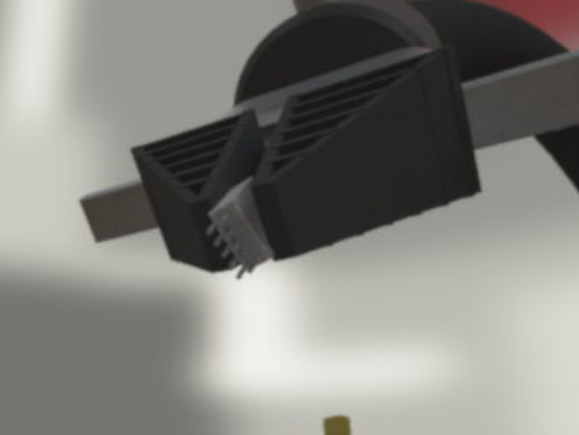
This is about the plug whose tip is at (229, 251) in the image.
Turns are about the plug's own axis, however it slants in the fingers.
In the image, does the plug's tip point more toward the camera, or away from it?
Toward
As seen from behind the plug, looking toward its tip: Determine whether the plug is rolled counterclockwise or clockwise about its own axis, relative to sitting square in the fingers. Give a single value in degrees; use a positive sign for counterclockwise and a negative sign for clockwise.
-16
